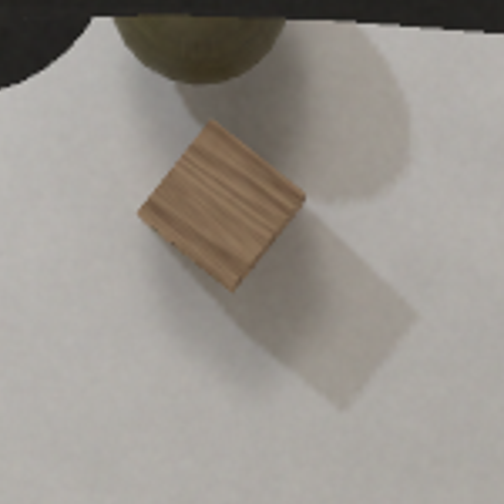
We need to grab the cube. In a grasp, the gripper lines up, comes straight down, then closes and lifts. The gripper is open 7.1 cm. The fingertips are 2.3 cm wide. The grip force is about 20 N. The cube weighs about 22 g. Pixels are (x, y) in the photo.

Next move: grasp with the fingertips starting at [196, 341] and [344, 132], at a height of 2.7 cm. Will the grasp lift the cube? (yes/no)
yes
